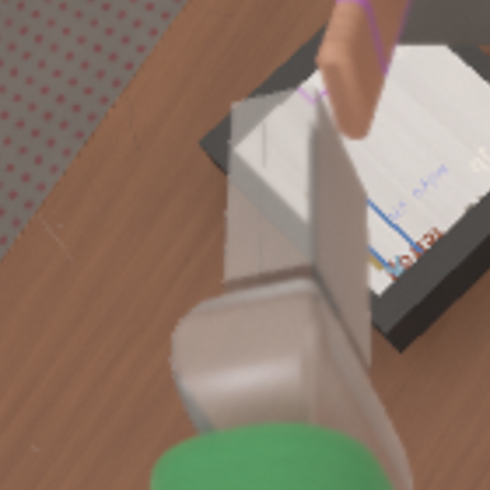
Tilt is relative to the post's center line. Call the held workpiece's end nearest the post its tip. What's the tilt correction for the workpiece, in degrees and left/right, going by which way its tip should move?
14° right

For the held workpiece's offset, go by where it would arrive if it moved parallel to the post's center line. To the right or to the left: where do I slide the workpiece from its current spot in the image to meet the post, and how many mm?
To the right, 2.1 mm

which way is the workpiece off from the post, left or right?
left

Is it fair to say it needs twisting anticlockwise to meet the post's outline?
No

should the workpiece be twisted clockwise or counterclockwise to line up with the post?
clockwise
